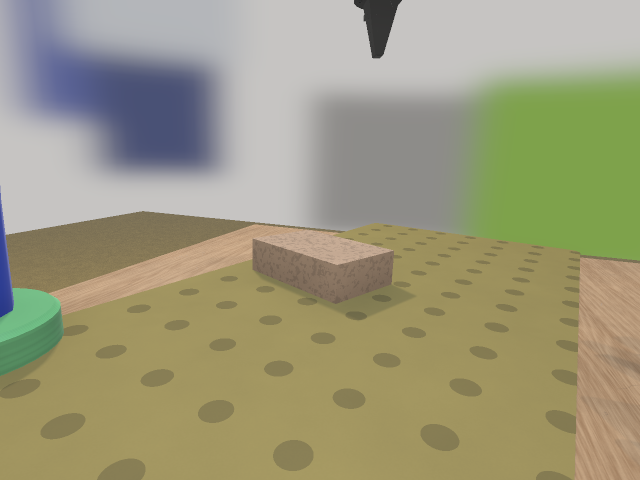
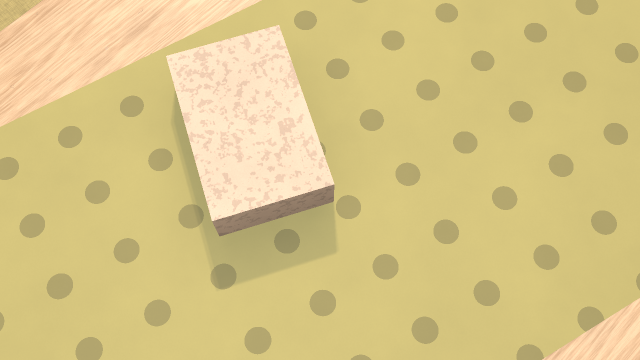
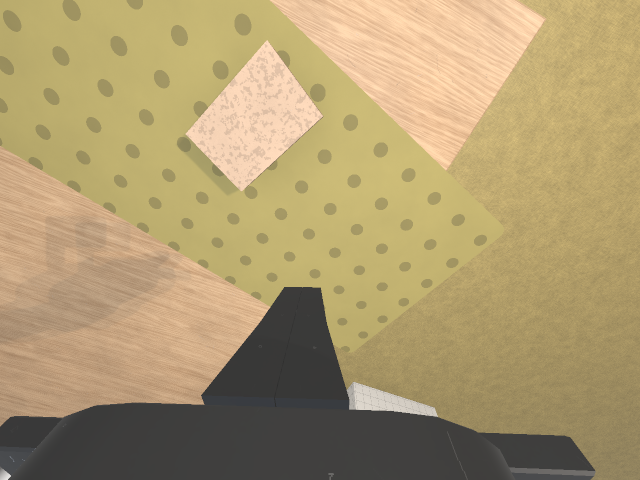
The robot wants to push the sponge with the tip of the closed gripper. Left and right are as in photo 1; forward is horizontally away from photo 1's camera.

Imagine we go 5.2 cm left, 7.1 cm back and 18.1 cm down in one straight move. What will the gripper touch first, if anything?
The sponge
